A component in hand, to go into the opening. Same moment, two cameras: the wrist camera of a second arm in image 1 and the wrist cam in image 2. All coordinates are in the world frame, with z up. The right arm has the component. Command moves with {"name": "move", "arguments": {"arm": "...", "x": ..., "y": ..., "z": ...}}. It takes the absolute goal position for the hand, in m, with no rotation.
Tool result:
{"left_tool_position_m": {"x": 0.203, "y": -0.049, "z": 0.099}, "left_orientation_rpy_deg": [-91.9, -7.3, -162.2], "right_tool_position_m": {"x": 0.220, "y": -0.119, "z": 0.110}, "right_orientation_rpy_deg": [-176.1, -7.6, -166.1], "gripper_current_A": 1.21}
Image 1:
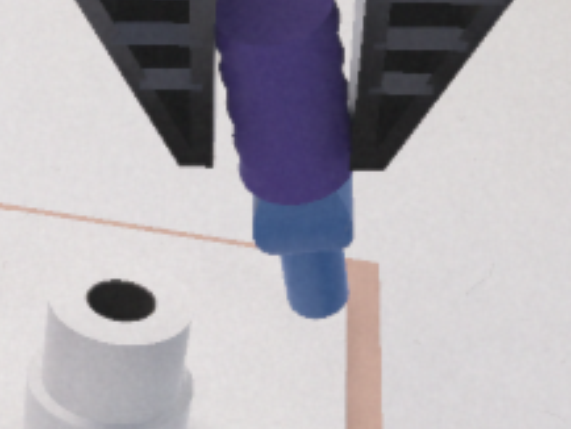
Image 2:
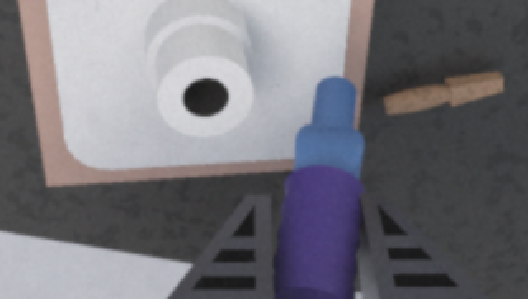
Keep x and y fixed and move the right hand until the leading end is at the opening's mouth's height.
{"name": "move", "arguments": {"arm": "right", "x": 0.220, "y": -0.119, "z": 0.106}}

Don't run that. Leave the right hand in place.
{"name": "move", "arguments": {"arm": "right", "x": 0.220, "y": -0.119, "z": 0.110}}
